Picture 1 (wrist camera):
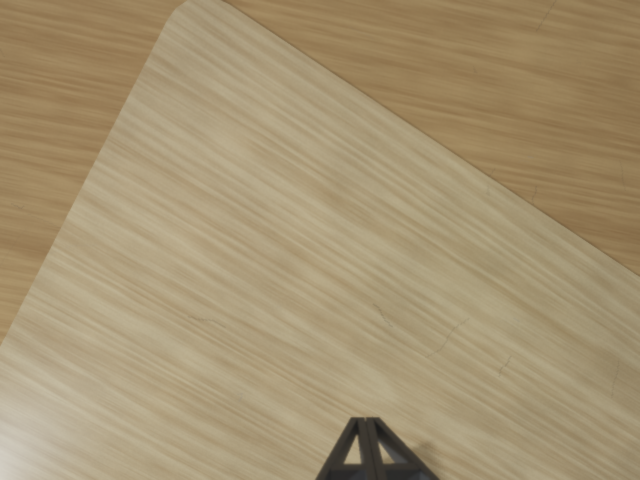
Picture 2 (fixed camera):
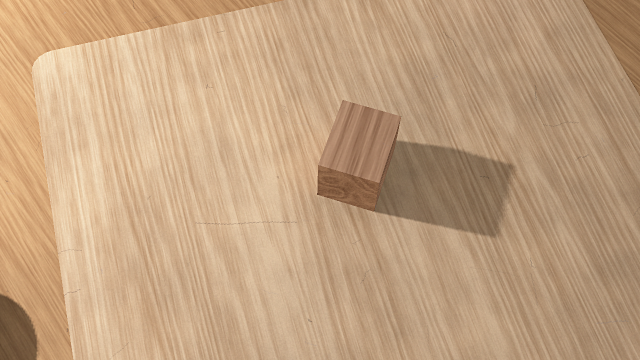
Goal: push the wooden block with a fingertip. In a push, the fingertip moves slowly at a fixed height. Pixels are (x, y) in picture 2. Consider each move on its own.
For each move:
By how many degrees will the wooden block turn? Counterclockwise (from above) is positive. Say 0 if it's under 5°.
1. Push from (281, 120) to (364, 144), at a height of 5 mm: -51
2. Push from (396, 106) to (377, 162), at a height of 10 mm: -25
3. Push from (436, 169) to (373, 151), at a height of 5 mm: 41
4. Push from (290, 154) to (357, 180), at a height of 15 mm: 52
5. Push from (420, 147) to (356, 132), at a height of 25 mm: 48
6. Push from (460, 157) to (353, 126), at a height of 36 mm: 45
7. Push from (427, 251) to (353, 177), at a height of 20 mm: -34
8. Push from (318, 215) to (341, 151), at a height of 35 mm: -22
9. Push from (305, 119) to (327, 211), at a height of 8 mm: 26
